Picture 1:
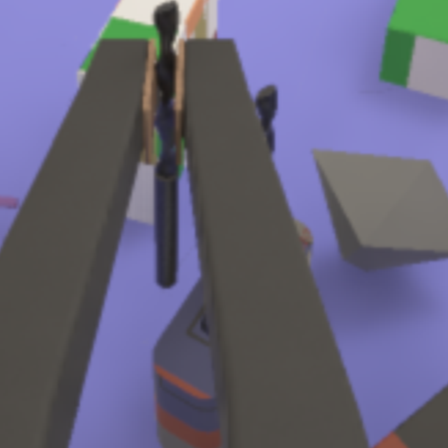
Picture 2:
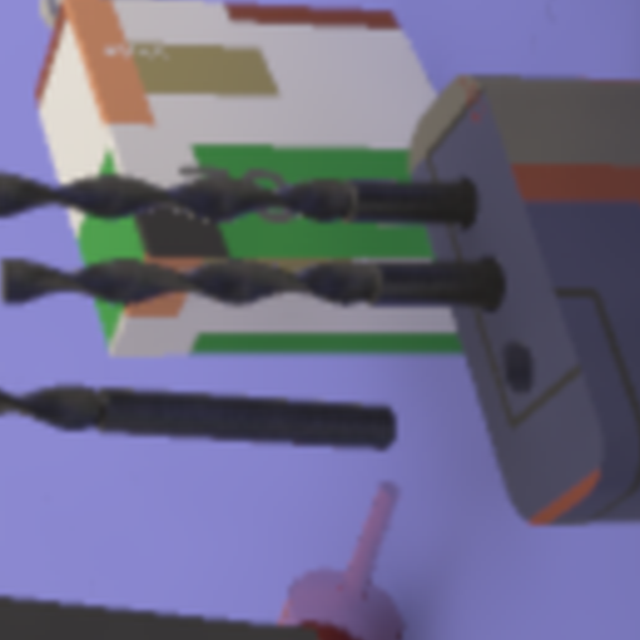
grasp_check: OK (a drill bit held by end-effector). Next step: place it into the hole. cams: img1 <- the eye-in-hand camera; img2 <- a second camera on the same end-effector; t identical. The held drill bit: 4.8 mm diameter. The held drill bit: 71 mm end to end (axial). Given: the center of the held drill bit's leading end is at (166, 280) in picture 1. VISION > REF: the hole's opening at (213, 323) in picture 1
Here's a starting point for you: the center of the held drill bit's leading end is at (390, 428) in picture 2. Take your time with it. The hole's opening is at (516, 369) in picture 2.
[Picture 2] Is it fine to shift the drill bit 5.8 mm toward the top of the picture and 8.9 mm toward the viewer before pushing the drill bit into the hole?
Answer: Not yet. Tilt the drill bit's rear end 4 deg toward the bottom of the picture and 4 deg toward the viewer, pivoting on its leading end. Then make that move, and guide it straight in.
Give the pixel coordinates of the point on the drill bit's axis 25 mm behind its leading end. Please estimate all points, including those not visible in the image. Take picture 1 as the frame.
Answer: (166, 195)
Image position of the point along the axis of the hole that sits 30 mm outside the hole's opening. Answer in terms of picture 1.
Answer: (214, 238)
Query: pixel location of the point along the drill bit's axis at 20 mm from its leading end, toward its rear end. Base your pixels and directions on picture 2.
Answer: (207, 416)
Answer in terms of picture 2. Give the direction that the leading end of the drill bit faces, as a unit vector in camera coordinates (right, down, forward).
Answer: [0.98, 0.09, 0.16]
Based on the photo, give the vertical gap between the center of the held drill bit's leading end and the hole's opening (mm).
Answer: 9.7
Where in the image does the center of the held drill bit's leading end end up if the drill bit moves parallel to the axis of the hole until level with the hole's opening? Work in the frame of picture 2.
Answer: (472, 426)
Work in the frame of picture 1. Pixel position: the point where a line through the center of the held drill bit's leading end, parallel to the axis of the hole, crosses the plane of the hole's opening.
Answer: (167, 306)
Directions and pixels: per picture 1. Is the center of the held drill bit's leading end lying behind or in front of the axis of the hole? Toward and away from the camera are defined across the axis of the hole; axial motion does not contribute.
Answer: behind
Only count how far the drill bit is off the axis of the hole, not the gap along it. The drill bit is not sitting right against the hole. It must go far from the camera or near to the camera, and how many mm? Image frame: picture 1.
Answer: Near to the camera, by 4.3 mm.
